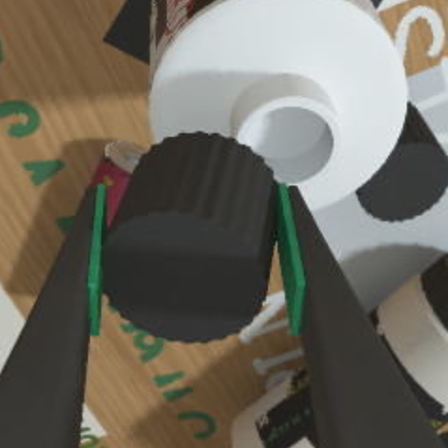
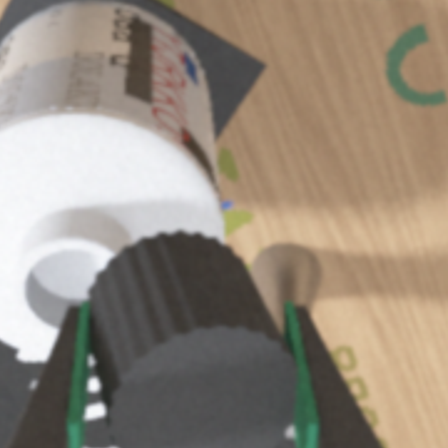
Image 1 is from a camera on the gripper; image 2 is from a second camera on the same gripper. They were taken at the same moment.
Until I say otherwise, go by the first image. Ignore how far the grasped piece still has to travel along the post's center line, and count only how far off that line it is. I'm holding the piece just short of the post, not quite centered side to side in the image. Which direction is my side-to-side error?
Leftward.
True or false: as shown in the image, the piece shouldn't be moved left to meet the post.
True
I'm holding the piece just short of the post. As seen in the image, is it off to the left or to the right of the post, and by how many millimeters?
To the left, 18.7 mm
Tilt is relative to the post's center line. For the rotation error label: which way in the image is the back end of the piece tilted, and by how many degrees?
Left, 11°
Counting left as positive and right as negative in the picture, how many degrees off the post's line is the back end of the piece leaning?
11°
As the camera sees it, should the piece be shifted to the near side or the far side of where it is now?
the near side
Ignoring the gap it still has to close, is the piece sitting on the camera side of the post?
No
